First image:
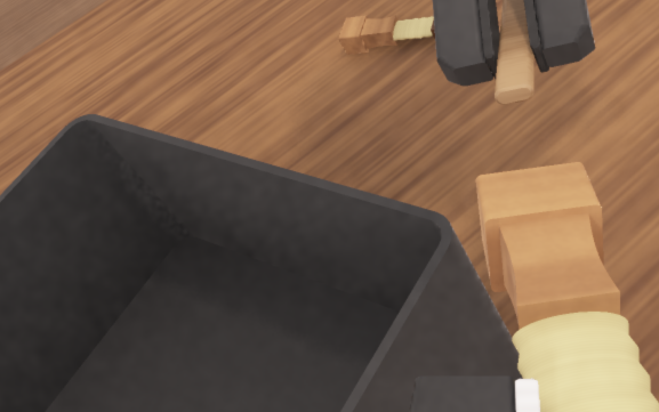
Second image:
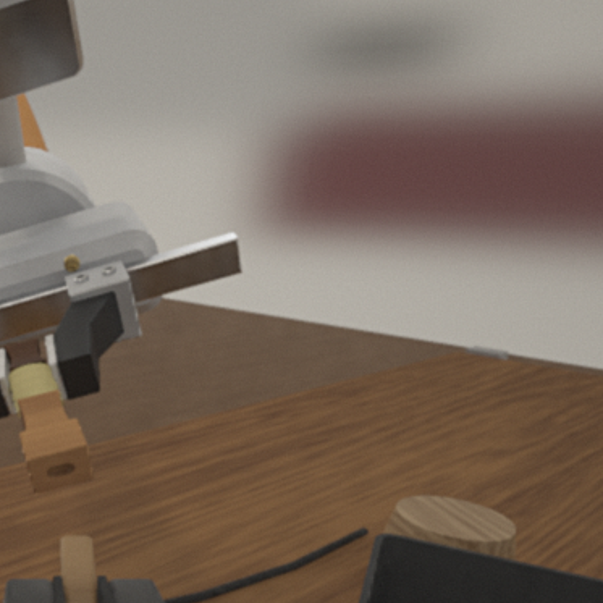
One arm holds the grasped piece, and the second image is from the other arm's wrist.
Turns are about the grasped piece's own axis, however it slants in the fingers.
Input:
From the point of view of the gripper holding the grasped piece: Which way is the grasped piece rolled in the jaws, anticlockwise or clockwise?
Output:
anticlockwise
